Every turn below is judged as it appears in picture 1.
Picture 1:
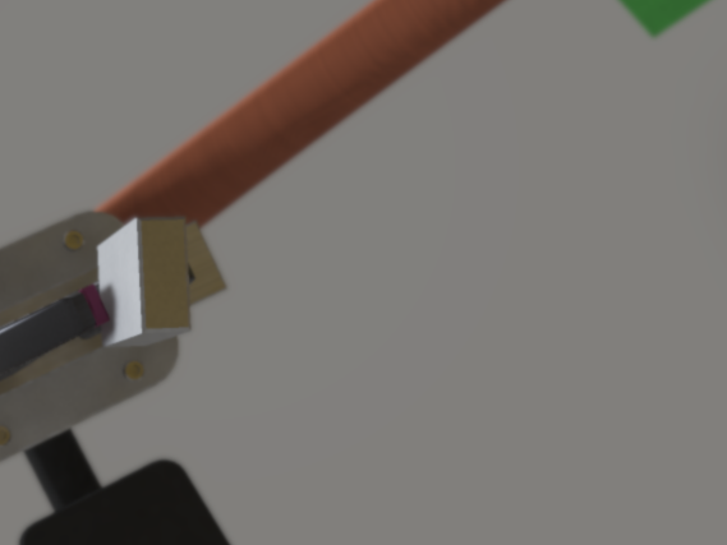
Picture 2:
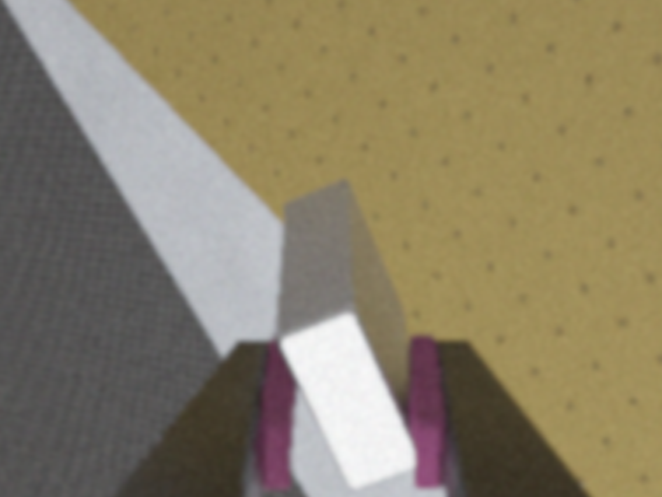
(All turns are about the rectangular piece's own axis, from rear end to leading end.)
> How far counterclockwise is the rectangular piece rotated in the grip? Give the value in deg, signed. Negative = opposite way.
-23

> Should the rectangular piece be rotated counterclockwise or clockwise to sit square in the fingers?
Counterclockwise
